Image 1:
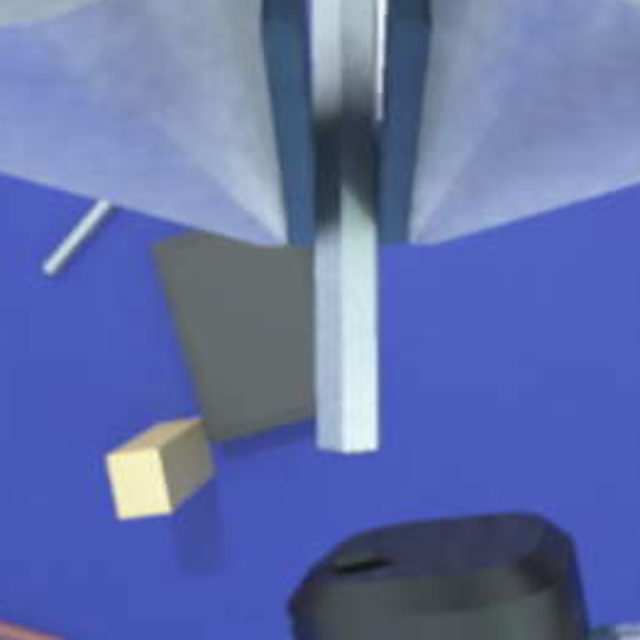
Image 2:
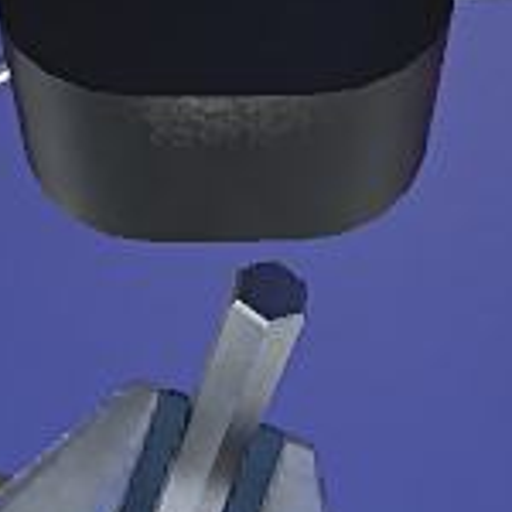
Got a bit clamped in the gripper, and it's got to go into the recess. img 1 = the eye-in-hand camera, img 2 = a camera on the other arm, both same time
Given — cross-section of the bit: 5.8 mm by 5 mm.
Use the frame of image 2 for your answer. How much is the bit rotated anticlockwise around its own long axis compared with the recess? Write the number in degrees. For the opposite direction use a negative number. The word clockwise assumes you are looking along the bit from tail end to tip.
+8

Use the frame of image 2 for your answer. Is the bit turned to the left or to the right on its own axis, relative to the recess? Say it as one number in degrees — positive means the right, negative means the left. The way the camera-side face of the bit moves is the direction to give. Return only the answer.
-8

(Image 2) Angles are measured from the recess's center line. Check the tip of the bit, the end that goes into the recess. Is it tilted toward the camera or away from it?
Away from it

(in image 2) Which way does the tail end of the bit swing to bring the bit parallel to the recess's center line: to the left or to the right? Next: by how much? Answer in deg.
right, 11 degrees

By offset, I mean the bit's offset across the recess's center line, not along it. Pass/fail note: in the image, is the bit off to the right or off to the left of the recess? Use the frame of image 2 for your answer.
Off to the left

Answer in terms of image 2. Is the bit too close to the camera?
Yes.

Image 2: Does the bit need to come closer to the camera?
No.
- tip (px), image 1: (349, 447)
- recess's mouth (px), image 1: (360, 563)
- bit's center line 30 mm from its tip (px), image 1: (346, 93)
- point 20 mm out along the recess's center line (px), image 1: (322, 344)
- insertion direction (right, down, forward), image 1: [0.17, 0.98, -0.05]
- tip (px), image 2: (271, 290)
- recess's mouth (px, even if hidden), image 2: (310, 143)
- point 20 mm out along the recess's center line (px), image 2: (299, 298)
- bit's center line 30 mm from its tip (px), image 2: (197, 483)
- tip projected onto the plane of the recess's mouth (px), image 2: (275, 201)
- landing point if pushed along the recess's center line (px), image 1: (371, 575)
